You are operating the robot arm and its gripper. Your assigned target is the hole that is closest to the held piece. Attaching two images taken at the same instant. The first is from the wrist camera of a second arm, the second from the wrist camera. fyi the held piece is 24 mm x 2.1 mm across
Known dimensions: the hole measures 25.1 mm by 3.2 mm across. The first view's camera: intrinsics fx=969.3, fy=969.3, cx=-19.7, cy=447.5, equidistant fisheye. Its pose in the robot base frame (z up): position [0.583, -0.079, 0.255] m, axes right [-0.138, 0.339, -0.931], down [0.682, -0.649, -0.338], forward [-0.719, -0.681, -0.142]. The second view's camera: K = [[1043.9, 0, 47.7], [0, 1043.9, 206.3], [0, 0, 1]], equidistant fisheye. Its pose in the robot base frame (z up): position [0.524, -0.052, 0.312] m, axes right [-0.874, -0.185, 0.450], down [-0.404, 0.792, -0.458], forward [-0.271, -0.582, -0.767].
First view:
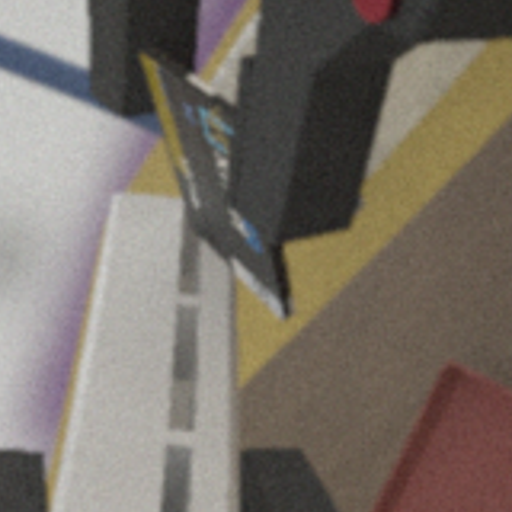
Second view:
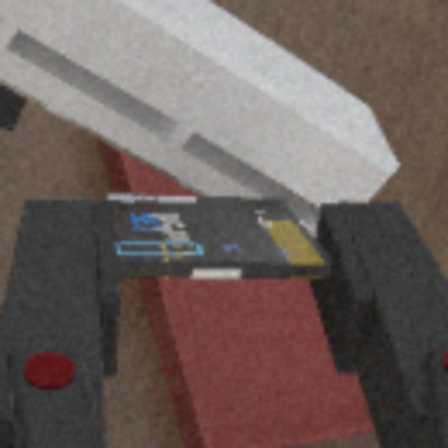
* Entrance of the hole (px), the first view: (191, 248)
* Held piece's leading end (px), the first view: (241, 269)
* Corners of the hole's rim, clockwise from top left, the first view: (182, 205), (202, 208), (200, 296), (177, 294)
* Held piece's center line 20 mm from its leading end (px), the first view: (213, 159)
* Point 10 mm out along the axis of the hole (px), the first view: (197, 187)
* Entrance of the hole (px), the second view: (259, 183)
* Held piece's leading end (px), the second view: (195, 203)
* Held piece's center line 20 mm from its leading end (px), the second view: (212, 241)
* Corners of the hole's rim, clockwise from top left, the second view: (194, 131), (332, 215), (318, 230), (180, 148)
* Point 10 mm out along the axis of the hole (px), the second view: (271, 224)
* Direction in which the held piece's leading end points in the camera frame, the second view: [0.03, -0.23, 0.97]
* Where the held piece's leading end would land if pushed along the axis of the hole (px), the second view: (194, 200)
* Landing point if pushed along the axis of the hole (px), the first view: (240, 274)
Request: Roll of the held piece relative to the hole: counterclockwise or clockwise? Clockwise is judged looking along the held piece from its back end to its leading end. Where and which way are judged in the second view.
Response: Counterclockwise
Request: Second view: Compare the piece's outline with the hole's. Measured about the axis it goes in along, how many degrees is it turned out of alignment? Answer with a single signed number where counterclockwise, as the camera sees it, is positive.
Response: +32 degrees
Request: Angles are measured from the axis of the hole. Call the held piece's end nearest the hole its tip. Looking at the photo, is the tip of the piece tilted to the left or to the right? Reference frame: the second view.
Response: To the left.
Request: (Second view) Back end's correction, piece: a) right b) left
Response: b
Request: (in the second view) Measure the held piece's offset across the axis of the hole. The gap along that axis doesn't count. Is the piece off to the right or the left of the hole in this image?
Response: The left
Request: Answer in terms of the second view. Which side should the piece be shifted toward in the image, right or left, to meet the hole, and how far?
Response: Right, 9.3 mm
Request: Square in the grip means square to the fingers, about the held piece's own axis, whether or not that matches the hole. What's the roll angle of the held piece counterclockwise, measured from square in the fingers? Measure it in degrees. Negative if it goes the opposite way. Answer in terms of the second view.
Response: 0
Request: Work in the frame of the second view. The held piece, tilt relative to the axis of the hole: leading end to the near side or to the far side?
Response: Far side
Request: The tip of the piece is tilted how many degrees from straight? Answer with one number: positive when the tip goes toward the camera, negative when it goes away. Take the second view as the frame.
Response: -21°
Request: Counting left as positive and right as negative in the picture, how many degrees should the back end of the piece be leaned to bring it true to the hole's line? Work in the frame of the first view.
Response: -16°
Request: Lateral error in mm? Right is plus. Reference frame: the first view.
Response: 7.5 mm
